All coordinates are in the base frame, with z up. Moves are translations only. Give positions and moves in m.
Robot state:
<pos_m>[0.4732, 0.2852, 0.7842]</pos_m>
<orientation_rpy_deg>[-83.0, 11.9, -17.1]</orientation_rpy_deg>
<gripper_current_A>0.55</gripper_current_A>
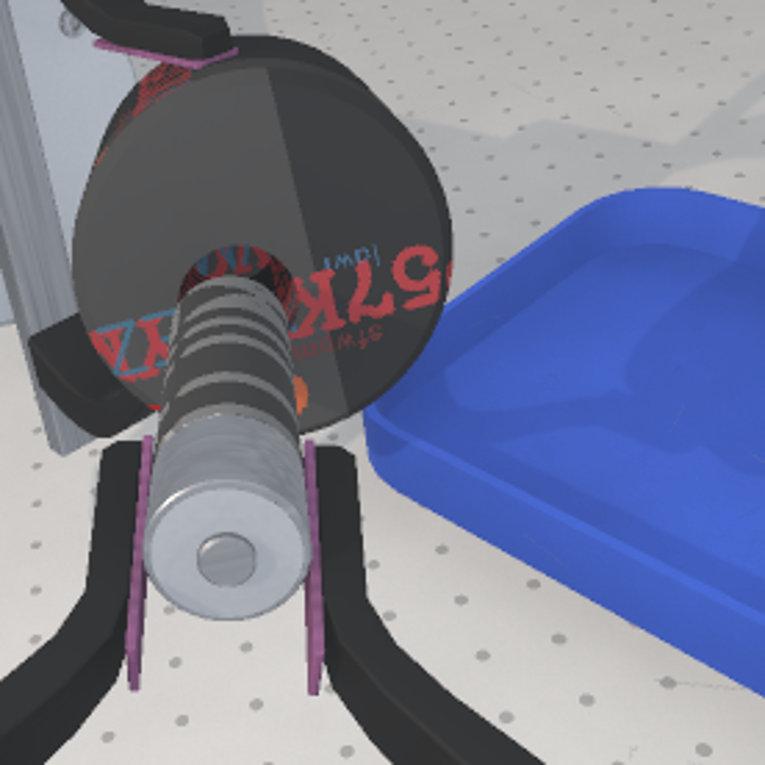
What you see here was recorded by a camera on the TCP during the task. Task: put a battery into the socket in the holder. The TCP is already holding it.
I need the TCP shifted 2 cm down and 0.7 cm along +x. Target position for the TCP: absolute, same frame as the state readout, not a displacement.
[0.4802, 0.2852, 0.7642]
